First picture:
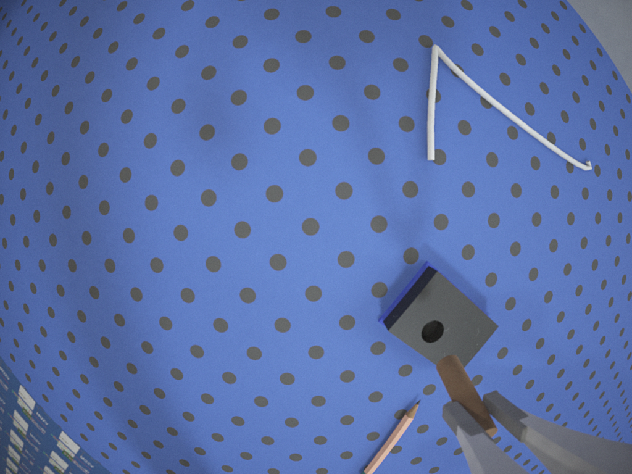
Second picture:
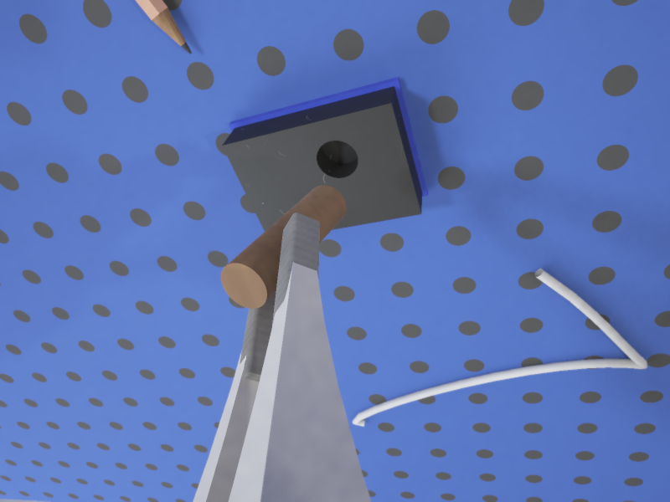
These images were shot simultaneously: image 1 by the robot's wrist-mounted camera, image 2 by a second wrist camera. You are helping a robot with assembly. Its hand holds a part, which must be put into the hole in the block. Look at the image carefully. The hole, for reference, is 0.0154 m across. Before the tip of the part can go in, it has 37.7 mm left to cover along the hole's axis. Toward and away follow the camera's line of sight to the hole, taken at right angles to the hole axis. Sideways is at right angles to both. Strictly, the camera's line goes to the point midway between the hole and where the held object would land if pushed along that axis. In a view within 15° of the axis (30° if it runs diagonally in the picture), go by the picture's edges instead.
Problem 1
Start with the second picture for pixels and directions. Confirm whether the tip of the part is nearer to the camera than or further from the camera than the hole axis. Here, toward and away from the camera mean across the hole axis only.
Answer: nearer

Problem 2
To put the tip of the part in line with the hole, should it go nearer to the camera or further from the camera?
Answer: further

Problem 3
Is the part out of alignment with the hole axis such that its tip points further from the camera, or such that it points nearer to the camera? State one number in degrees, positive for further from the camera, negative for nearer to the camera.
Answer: 2

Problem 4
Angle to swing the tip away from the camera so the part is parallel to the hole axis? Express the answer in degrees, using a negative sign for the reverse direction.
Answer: -2

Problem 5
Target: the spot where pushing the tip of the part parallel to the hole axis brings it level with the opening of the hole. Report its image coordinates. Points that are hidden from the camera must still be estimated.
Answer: [345, 145]

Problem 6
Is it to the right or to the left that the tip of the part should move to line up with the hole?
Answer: left

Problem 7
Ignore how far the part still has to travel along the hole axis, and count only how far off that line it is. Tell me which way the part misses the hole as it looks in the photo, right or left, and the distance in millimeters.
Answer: Right, 1.3 millimeters

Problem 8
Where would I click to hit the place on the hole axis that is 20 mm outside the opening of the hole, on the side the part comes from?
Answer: [327, 188]

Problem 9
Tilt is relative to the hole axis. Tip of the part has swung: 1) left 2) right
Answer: 2

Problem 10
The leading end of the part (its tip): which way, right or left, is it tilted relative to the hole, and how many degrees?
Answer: Right, 16°

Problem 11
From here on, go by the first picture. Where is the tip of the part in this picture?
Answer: [447, 363]

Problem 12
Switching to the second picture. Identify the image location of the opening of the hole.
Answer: [337, 159]

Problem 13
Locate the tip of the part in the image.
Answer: [327, 204]

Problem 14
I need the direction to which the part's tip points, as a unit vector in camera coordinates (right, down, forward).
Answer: [0.41, -0.48, 0.77]

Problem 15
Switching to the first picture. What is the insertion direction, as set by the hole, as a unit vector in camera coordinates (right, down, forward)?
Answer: [-0.01, -0.12, 0.99]

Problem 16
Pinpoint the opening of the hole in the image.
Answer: [432, 331]

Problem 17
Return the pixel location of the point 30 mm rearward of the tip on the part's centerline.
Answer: [471, 409]

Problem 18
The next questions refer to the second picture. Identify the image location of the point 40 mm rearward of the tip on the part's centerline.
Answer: [256, 273]

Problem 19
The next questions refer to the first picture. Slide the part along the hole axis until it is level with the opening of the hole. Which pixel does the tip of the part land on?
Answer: [422, 333]

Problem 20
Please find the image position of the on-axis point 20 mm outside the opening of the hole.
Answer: [445, 345]

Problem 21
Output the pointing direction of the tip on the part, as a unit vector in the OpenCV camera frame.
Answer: [-0.06, -0.39, 0.92]
